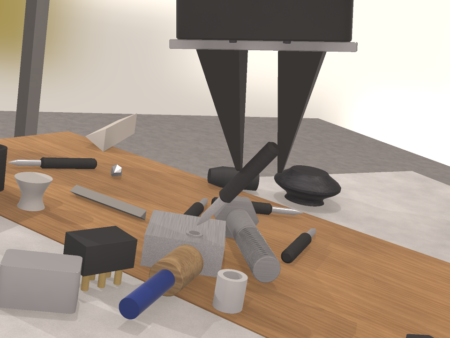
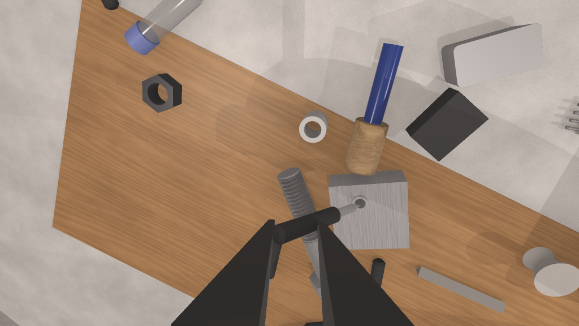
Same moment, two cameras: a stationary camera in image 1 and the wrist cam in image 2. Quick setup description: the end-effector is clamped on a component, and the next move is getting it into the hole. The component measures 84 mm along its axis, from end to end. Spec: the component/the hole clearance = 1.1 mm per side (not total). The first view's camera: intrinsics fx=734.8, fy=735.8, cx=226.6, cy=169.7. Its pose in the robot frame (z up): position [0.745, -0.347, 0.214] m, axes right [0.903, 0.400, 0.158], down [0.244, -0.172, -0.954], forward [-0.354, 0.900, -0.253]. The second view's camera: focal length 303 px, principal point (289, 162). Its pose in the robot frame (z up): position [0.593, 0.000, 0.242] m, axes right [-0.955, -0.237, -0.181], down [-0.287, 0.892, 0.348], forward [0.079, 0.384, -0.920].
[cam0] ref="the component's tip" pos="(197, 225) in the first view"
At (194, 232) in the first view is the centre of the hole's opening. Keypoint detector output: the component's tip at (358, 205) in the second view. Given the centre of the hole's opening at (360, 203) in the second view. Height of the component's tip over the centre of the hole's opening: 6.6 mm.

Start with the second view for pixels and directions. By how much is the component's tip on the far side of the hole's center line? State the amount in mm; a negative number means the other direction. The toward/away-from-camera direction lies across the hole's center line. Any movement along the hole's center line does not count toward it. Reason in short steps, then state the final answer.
The second view: tip at (358, 205), hole at (360, 203)
The first view: tip at (197, 225), hole at (194, 232)
Let g be the gap along the axis, d the offset away from the second view's camera, and s the offset to the right in the second view
s ≈ -0.9 mm
In the second view it looks 1.3 mm out along the axis: 0.47 g + 0.88 d = 1.3
In the first view it looks 5.5 mm out along the axis: 0.94 g + 0.34 d + 0.01 s = 5.5
Solving: g = 6.6 mm, d = -2.0 mm
Answer: -2.0

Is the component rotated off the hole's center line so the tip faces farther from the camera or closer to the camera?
Farther

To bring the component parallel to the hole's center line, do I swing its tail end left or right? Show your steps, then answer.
Tip at (358, 205)
50 mm back along its center line: (315, 221)
If it were straight, that would be at (361, 248)
The difference has a component of 44.4 px left
At about 1.75 px/mm, that's 44.4 / 1.75 = 25.4 mm
Its tail end leans asin(25.4 / 50) = 31° that way, so its tip points right
Answer: Right
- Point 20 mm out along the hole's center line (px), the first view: (198, 205)
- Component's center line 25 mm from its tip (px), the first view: (219, 202)
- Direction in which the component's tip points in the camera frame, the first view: [-0.62, 0.64, 0.45]
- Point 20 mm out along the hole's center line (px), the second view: (361, 217)
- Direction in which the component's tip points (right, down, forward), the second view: [0.68, -0.08, 0.73]
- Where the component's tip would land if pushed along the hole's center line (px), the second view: (358, 201)
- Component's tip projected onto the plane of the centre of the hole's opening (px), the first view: (195, 234)
